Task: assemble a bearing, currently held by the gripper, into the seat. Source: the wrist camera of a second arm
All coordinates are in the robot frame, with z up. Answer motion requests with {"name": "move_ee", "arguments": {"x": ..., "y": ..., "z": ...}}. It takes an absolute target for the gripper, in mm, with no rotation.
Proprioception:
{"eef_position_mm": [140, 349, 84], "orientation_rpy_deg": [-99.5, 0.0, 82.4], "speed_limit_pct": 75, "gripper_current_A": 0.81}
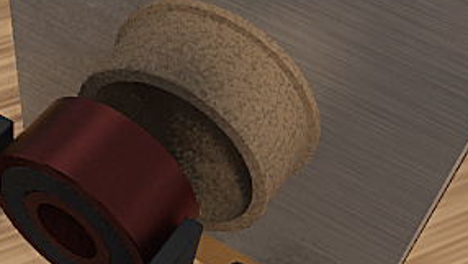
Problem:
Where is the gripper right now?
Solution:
[140, 349, 84]

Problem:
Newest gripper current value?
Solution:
0.81 A
